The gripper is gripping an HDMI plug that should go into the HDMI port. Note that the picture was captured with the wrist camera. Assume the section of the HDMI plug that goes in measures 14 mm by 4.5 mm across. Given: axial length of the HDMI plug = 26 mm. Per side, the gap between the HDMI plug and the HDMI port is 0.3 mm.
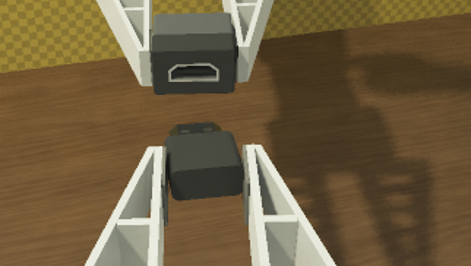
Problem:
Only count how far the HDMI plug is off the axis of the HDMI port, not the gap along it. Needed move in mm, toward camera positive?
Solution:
-6.4 mm

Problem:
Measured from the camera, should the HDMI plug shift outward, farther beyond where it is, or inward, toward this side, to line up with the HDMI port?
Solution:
Outward

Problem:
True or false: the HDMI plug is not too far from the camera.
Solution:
True

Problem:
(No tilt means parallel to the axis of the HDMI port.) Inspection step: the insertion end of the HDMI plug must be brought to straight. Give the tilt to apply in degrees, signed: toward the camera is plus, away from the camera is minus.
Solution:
7°

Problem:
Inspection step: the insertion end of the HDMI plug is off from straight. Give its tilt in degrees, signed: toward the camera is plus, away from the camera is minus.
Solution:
-7°

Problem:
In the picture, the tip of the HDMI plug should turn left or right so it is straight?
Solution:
right

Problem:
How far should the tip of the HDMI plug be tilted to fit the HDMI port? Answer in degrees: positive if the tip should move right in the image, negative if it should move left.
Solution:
+6°

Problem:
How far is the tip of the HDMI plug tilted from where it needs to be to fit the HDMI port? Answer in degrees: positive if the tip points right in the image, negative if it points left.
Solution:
-6°
